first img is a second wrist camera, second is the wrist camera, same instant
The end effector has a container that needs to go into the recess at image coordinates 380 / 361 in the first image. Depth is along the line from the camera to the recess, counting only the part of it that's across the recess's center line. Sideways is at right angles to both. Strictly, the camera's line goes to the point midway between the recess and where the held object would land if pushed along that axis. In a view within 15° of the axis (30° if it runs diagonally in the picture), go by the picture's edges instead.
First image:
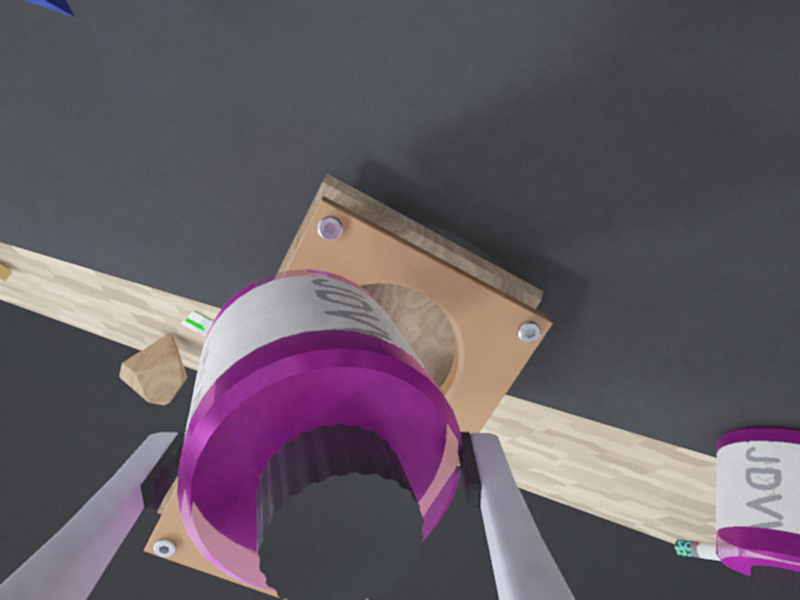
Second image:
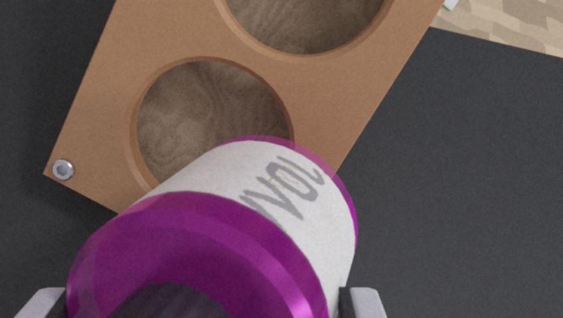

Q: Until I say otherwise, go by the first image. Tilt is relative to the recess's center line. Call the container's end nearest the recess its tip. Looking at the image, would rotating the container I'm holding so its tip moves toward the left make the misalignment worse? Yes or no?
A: Yes
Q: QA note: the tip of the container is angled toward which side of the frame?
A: Left
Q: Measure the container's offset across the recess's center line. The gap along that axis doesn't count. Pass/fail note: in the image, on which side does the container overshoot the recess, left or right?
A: Left
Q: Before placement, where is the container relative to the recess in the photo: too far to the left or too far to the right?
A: It's too far to the left.
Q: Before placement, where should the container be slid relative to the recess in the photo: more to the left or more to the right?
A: It should be slid more to the right.
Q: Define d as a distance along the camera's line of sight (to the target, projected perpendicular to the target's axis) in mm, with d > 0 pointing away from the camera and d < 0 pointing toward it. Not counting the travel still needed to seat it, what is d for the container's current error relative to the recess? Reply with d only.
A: -10.8
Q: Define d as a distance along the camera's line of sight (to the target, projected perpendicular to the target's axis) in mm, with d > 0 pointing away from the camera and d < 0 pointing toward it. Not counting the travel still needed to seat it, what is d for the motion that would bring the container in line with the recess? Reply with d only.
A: 10.8
